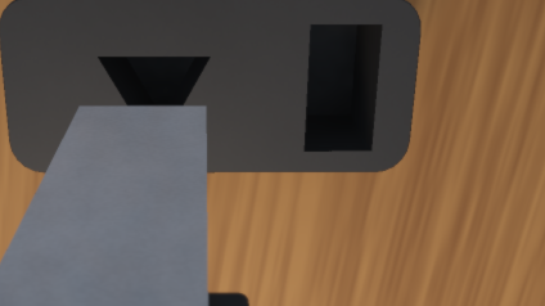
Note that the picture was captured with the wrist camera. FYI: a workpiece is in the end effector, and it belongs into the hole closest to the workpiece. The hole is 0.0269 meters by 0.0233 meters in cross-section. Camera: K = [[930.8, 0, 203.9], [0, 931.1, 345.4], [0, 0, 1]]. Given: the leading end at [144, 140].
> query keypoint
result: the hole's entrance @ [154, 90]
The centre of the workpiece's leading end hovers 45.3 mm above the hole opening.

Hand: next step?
It's lined up and straight, so slide it straight in.
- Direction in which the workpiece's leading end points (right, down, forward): [0.00, -0.46, 0.89]
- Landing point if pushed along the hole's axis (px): [154, 90]
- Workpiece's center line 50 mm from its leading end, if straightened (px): [126, 230]
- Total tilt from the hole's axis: 0.1°
